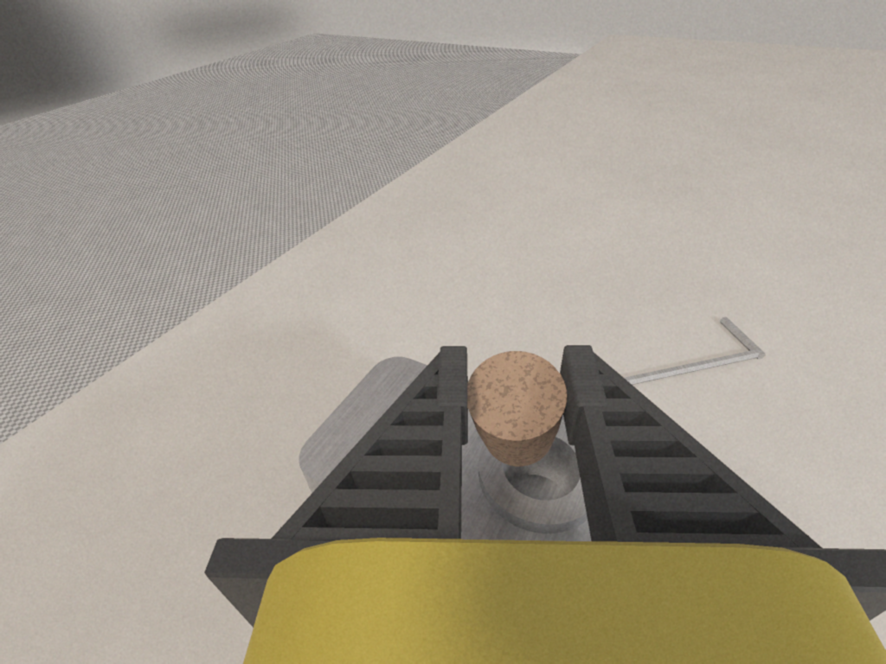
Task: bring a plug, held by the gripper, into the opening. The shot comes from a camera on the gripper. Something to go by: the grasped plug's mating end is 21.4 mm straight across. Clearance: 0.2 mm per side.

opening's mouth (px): (541, 464)
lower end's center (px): (517, 432)
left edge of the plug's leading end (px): (483, 427)
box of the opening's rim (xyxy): [502, 432, 580, 500]
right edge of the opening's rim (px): (580, 471)
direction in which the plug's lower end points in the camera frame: [0.15, 0.56, 0.81]
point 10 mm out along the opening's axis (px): (544, 443)
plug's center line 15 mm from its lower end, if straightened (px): (521, 395)
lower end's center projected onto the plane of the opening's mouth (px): (515, 461)
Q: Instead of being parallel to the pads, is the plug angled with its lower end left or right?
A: right
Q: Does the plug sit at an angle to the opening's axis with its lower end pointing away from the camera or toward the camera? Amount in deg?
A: 14.6 deg away
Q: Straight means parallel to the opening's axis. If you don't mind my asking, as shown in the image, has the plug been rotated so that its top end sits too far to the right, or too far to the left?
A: Its top end sits 2.8° too far to the left.
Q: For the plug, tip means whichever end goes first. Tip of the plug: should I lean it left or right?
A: Left.
